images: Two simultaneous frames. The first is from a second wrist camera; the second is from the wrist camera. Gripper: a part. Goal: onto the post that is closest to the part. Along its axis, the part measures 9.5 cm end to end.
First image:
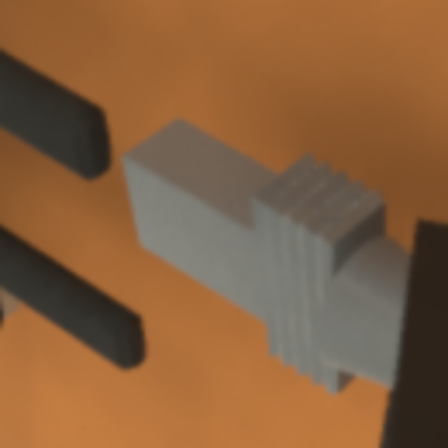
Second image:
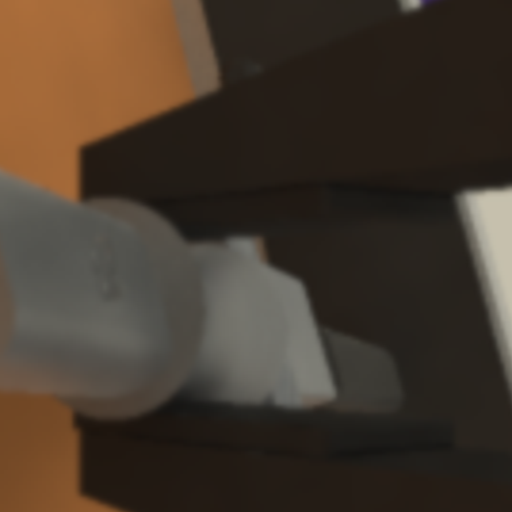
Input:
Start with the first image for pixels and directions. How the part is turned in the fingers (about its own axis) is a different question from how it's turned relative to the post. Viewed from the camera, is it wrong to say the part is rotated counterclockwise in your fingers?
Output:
No
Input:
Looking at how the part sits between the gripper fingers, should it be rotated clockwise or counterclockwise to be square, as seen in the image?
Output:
Clockwise
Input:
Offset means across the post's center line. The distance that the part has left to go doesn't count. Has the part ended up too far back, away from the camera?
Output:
Yes
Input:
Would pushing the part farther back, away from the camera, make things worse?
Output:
Yes
